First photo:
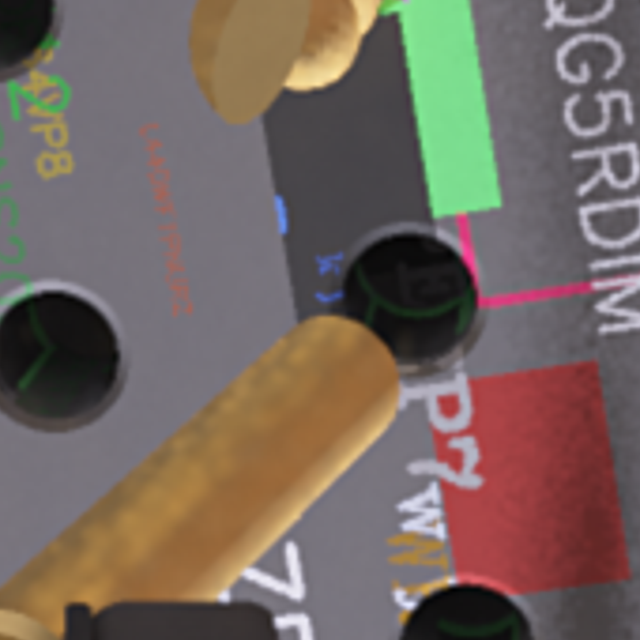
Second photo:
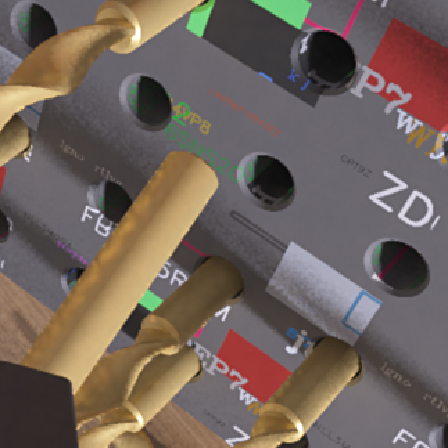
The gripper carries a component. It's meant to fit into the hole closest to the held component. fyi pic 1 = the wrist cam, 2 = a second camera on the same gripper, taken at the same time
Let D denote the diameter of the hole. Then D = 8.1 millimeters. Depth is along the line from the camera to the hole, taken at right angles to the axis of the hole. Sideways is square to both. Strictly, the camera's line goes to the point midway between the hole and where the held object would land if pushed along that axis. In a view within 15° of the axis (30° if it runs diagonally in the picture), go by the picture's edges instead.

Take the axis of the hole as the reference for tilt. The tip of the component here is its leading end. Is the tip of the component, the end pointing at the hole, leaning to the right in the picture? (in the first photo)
Yes
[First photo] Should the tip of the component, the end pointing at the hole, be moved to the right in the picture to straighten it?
No
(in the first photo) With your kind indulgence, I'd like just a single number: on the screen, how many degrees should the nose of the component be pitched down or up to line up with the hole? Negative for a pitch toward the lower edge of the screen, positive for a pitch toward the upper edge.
-10.4°
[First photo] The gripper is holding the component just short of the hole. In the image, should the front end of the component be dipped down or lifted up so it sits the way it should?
down
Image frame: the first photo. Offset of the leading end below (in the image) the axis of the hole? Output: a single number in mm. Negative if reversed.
-0.8
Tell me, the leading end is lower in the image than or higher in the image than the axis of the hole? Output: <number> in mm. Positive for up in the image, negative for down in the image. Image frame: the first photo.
+0.8
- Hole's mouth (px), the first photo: (408, 301)
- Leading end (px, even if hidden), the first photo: (340, 376)
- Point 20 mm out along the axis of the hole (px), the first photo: (395, 366)
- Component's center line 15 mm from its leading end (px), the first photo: (223, 487)
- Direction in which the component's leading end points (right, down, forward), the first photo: [0.48, -0.36, 0.80]
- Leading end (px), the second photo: (195, 167)
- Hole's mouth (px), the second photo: (324, 62)
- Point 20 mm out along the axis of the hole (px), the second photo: (241, 132)
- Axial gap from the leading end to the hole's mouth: 26.9 mm
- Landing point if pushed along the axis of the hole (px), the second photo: (309, 71)
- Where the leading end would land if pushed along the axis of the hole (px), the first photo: (366, 286)
